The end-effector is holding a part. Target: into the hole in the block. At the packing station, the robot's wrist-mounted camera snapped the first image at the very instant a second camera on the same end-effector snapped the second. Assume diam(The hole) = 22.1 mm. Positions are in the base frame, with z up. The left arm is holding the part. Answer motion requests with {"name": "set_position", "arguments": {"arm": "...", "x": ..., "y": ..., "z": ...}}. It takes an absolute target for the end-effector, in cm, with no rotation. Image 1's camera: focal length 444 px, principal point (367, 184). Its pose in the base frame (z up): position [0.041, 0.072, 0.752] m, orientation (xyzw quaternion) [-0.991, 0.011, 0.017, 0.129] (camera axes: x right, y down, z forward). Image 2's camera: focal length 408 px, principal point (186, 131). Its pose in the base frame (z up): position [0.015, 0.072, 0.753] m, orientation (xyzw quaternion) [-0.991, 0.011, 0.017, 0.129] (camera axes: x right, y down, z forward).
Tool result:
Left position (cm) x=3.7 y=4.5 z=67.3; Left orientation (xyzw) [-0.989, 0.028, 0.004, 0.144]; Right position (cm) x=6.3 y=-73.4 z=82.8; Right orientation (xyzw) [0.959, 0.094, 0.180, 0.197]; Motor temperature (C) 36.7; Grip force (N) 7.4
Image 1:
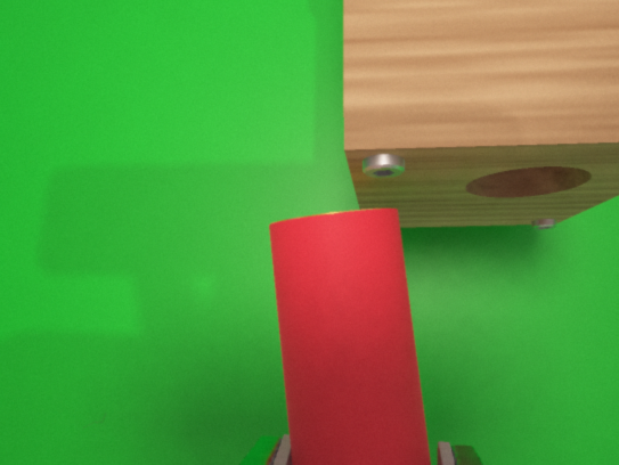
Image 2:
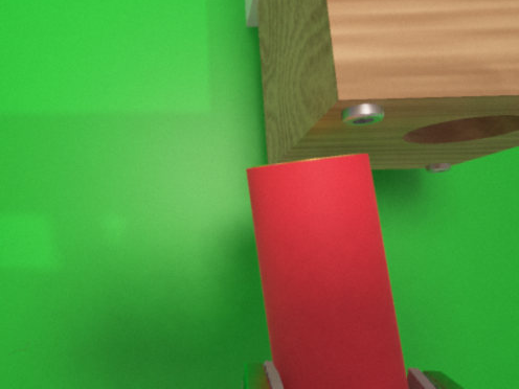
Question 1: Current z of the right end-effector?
82.8 cm
